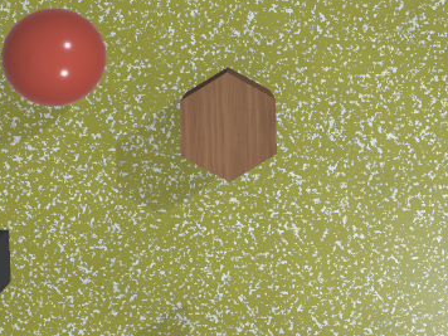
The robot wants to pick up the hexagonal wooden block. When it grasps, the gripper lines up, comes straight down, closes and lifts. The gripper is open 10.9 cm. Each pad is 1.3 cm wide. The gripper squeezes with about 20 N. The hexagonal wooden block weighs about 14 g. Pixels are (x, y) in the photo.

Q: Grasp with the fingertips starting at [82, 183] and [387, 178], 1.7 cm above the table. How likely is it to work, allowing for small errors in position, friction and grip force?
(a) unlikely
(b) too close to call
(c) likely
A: a
